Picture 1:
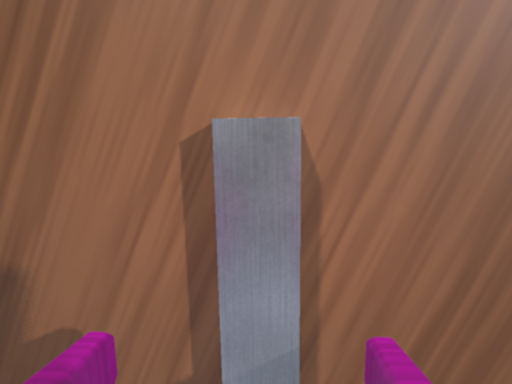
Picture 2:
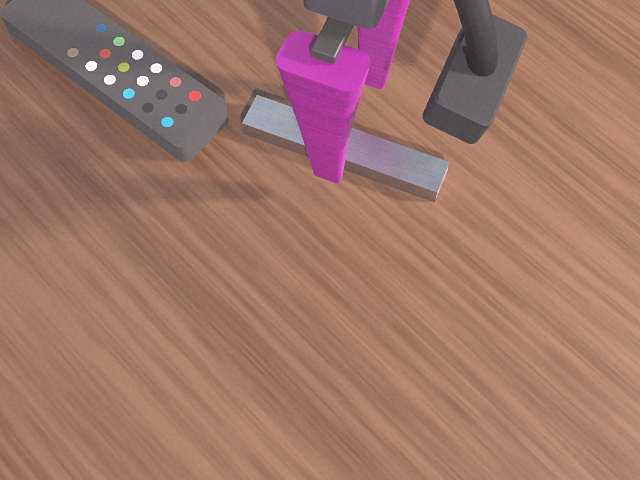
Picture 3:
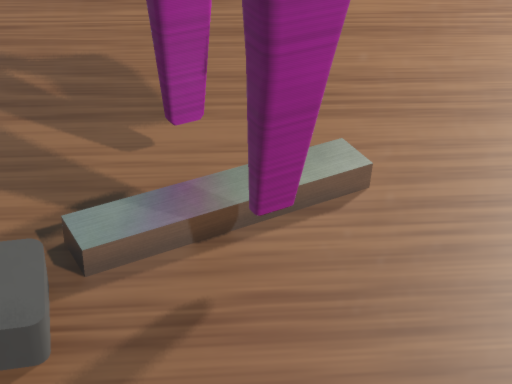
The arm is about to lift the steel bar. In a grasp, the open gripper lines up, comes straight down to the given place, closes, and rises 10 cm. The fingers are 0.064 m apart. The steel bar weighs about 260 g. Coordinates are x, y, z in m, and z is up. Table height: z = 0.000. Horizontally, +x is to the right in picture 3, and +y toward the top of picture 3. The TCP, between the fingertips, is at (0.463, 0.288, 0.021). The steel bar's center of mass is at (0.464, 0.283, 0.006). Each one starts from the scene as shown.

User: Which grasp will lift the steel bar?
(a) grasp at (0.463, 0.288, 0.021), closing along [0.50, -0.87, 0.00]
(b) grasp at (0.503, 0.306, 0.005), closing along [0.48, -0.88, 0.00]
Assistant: (b)

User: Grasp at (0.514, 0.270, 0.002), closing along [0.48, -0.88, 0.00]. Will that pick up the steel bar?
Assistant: No.

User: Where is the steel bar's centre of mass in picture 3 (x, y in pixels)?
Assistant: (226, 200)

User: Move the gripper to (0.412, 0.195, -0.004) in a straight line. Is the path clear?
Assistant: No

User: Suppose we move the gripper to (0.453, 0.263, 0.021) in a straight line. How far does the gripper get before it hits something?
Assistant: All the way

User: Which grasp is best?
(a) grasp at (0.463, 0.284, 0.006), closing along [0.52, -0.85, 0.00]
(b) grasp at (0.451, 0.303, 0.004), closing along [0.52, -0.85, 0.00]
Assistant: (a)

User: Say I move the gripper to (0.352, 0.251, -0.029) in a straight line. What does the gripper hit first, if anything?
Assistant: The table

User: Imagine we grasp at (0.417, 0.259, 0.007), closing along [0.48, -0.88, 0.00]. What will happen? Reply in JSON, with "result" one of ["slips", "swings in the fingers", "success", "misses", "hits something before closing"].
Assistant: {"result": "success"}

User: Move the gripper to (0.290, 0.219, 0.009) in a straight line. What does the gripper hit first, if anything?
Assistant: The remote

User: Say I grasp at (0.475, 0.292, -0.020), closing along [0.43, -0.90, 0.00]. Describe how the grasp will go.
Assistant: A finger hits the table on the way in.
